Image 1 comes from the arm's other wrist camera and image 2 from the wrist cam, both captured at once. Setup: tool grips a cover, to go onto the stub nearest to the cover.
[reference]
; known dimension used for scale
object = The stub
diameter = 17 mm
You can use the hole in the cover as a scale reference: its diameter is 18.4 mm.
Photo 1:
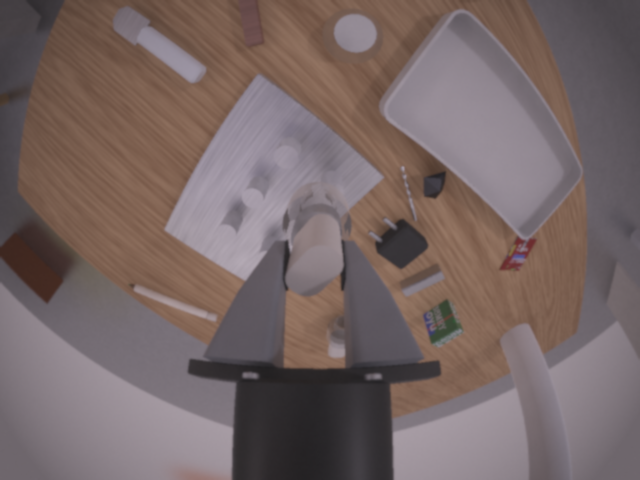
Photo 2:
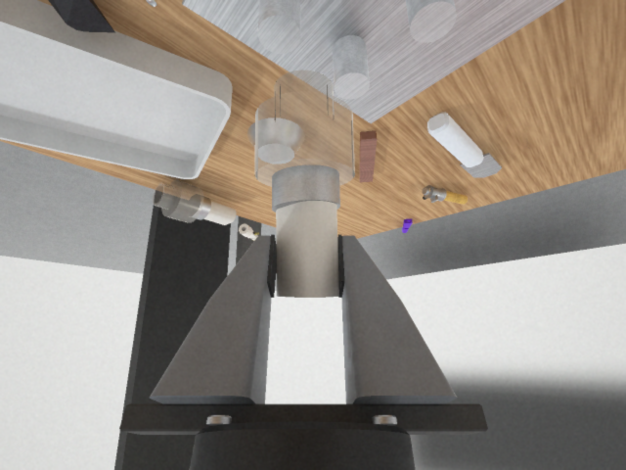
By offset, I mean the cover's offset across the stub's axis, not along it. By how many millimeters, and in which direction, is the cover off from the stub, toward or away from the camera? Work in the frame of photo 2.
2.6 mm away from the camera

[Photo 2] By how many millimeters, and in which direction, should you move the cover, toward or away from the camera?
2.6 mm toward the camera

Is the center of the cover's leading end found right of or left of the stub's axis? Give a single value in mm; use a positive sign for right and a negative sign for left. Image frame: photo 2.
9.6

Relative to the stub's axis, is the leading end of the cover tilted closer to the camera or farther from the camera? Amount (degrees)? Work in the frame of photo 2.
closer, 10.3°

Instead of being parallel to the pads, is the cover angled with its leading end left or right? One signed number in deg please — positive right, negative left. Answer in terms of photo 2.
-1.0

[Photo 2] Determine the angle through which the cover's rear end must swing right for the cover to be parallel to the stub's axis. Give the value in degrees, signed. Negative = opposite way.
-0.7

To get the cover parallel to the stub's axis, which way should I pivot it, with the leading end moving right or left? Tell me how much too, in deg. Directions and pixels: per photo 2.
right, 0.7°
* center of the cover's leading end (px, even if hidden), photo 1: (318, 204)
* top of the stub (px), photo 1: (332, 193)
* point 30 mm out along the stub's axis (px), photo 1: (333, 214)
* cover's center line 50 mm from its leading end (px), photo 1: (316, 238)
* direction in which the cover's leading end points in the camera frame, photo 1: [0.02, -0.45, 0.89]
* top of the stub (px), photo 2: (279, 35)
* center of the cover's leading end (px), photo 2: (303, 88)
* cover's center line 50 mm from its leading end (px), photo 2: (305, 215)
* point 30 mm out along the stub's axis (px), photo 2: (278, 97)
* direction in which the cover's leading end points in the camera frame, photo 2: [-0.02, -0.99, 0.14]
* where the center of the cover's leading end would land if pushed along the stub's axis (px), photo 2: (303, 42)
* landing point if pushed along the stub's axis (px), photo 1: (319, 188)

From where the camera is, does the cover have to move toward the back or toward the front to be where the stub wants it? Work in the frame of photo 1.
back

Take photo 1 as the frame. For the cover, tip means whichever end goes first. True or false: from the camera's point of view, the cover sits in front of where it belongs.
True

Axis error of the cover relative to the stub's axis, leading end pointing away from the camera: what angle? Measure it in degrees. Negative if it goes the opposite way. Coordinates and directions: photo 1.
10.3

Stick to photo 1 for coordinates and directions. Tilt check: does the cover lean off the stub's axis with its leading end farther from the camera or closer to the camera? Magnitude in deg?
farther, 10.3°
